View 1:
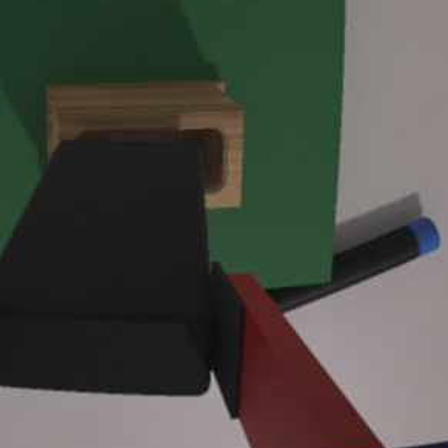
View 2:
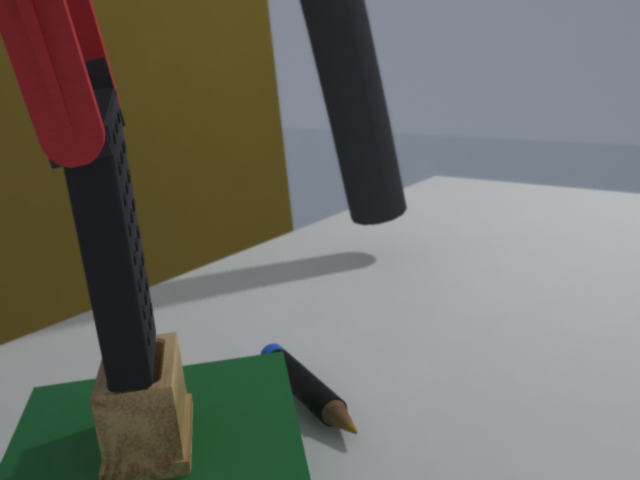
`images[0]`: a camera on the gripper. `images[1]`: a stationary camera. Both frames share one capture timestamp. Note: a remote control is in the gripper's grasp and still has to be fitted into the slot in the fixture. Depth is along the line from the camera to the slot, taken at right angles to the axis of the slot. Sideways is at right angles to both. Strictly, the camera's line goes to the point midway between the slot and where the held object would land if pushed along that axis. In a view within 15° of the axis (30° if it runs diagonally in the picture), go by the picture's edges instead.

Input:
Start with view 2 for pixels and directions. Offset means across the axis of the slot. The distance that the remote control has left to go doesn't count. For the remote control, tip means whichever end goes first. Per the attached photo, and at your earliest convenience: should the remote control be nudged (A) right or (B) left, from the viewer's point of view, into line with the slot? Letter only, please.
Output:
A

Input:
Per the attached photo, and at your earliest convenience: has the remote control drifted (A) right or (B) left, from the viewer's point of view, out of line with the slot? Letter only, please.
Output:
B

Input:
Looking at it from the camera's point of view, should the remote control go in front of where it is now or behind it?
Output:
behind

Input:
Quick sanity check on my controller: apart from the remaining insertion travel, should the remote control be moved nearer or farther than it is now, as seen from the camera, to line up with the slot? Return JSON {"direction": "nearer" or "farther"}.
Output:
{"direction": "farther"}

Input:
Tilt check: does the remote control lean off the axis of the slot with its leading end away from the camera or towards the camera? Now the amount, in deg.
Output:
10.8° away

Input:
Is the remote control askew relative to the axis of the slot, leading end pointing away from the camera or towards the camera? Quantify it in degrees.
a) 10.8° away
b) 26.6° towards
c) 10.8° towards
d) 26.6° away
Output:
a

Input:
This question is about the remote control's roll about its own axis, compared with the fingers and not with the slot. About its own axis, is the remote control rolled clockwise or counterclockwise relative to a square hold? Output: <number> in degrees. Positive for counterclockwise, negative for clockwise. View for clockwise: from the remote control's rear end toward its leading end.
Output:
0.5

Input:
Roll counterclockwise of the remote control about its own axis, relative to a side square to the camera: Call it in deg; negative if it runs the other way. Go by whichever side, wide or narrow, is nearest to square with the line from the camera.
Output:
-8.9

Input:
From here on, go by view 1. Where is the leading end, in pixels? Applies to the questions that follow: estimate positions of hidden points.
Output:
(128, 167)

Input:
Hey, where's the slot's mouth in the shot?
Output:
(151, 162)

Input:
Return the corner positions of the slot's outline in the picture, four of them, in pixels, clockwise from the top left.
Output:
(76, 134), (224, 128), (223, 189), (77, 196)

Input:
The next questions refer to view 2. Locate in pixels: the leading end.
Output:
(133, 360)

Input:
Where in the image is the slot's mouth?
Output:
(136, 362)

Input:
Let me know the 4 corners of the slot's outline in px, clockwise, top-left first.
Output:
(118, 344), (163, 338), (157, 382), (106, 389)

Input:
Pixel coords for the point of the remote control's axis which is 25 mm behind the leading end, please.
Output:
(124, 309)

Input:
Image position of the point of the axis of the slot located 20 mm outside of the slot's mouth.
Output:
(129, 318)

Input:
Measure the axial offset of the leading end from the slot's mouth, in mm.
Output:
4.0

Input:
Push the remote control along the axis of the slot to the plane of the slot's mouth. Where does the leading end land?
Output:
(135, 369)

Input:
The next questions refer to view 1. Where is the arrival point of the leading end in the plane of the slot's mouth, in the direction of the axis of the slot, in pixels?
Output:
(127, 163)
